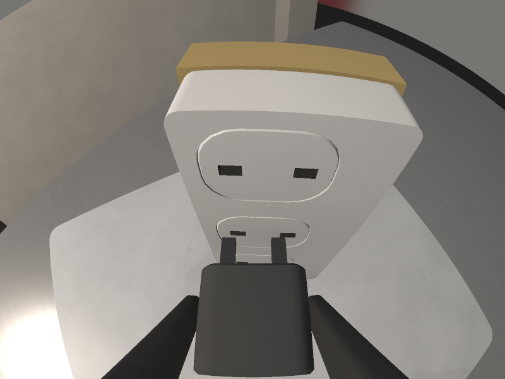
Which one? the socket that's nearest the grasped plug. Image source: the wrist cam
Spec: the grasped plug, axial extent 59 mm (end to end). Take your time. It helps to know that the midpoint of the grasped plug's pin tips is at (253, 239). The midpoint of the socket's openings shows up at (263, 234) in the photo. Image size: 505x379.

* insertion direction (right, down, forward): [0.05, -0.82, 0.56]
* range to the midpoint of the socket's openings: 10.9 cm
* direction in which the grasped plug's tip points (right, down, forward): [0.00, -0.74, 0.67]

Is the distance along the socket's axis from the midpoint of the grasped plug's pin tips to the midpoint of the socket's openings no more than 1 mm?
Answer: yes
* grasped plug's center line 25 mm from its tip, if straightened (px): (250, 293)
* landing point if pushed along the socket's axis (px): (253, 237)

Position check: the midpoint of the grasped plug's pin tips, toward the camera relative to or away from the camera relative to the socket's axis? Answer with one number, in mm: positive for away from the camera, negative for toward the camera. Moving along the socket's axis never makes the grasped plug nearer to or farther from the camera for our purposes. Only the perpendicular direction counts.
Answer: 3.4

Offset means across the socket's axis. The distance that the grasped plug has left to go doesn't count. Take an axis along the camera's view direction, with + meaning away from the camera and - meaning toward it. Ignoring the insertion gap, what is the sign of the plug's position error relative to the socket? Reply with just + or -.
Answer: +

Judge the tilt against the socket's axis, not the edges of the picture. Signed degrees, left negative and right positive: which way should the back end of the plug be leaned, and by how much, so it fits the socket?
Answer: -2.7°

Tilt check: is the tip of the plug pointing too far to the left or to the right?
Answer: left

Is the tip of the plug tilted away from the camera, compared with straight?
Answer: Yes
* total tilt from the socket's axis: 8.2 degrees
